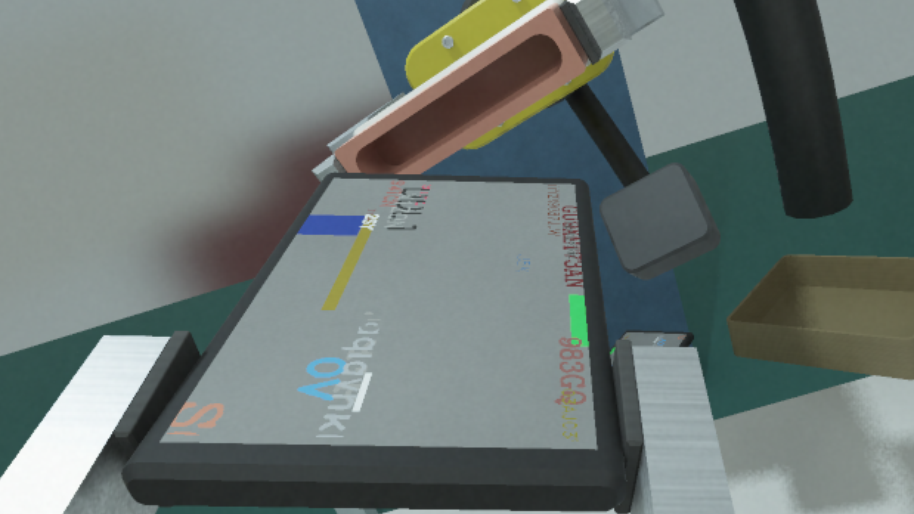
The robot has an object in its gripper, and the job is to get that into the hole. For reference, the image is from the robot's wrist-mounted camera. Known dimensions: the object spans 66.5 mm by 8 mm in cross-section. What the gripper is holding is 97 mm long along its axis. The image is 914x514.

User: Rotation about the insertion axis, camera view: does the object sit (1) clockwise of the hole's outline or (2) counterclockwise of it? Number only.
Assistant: 1

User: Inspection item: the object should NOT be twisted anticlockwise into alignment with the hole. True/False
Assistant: False

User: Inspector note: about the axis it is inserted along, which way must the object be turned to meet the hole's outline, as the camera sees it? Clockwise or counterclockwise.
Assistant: counterclockwise

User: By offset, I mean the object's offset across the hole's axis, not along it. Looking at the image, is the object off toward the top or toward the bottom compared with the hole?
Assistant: It's off toward the bottom of the image.

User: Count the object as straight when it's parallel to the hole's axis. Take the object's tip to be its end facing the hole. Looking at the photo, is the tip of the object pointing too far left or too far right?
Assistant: It's pointing too far left.

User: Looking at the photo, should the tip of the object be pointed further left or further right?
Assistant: It should be pointed further right.

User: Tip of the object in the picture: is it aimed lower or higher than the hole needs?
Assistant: higher

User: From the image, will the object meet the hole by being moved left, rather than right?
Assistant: Yes

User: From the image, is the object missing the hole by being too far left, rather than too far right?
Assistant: No
